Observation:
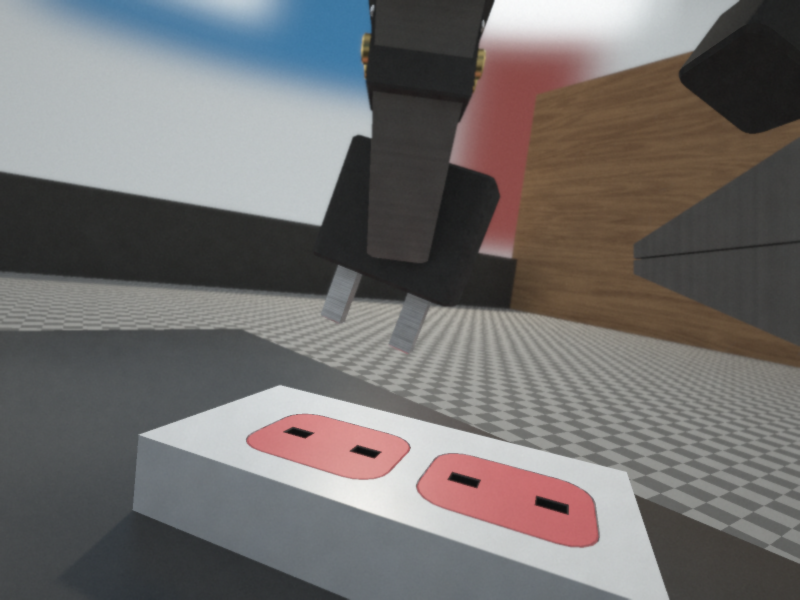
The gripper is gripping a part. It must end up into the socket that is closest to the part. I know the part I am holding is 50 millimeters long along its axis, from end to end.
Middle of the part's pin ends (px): (365, 334)
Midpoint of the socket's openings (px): (331, 441)
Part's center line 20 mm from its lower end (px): (390, 268)
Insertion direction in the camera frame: [-0.13, 0.99, 0.09]
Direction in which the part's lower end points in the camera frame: [-0.35, 0.93, 0.10]
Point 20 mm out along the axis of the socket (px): (339, 374)
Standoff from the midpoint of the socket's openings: 32.6 mm
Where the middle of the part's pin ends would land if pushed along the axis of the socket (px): (351, 444)

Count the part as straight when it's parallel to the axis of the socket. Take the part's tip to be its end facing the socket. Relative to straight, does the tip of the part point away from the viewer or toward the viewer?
away

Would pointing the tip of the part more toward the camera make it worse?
No

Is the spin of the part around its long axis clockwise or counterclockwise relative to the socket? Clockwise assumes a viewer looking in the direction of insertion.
Counterclockwise

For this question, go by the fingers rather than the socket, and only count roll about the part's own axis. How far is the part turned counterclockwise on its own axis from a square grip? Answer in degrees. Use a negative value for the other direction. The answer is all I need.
-17

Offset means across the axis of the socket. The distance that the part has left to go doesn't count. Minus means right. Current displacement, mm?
-5.9 mm

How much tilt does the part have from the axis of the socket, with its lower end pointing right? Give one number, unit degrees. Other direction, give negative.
-13

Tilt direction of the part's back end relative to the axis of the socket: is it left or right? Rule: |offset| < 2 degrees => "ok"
Right
